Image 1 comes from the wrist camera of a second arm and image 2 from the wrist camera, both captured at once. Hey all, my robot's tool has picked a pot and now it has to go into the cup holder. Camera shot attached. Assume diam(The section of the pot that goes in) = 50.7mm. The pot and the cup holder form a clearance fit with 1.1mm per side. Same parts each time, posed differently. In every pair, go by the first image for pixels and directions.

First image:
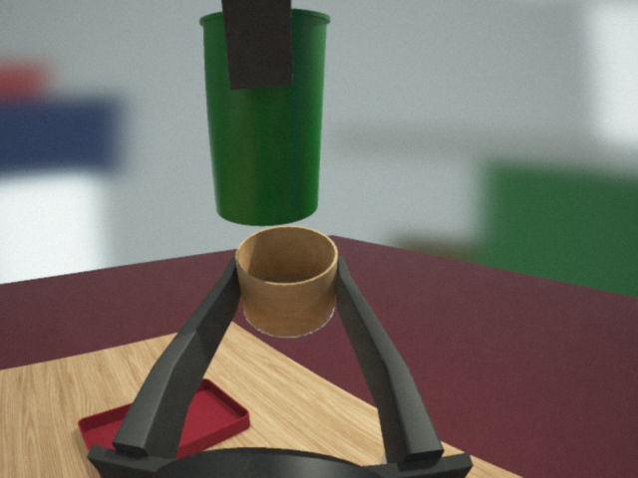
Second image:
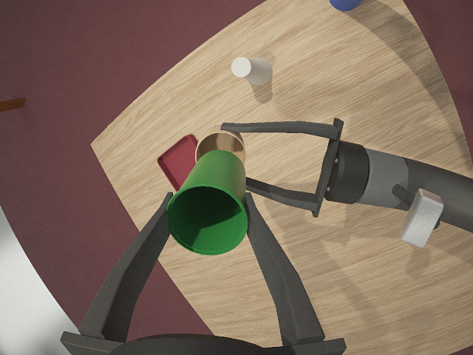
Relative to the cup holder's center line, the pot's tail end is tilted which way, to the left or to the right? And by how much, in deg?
1.2° right
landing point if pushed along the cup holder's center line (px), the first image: x=270, y=252

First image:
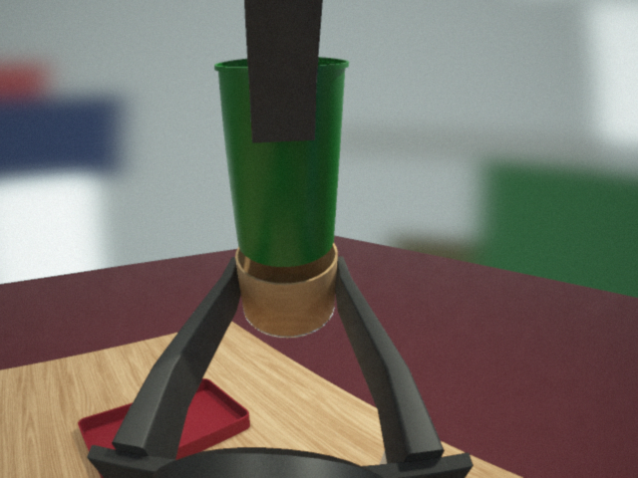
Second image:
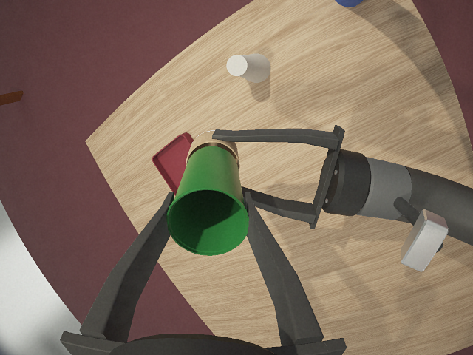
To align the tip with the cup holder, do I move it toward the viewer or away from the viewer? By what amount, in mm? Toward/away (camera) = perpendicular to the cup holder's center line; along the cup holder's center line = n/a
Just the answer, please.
0.0 mm
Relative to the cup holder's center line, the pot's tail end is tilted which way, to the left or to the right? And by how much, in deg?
0.0°
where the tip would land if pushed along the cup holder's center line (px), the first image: x=286, y=251

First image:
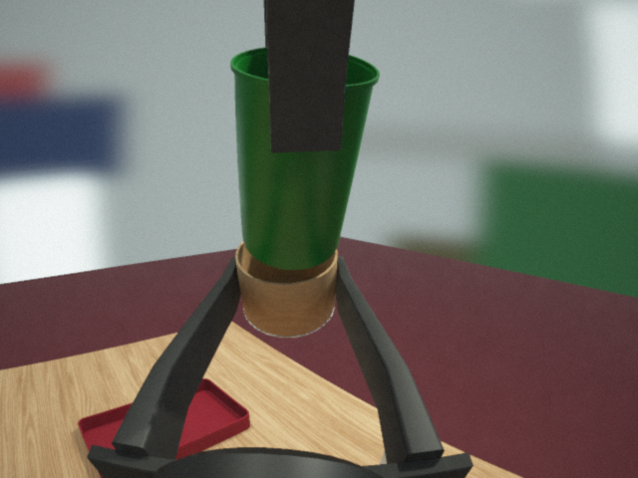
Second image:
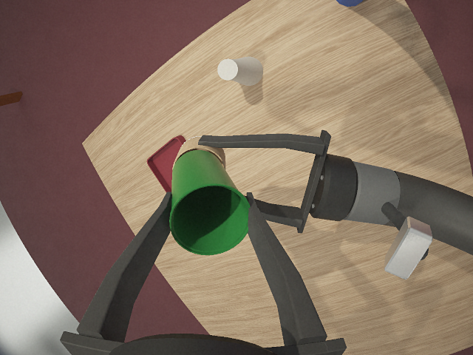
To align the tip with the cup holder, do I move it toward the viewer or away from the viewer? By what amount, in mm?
0.2 mm toward
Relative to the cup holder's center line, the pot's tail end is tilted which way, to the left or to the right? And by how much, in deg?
4.2° right
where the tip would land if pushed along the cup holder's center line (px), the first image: x=291, y=251
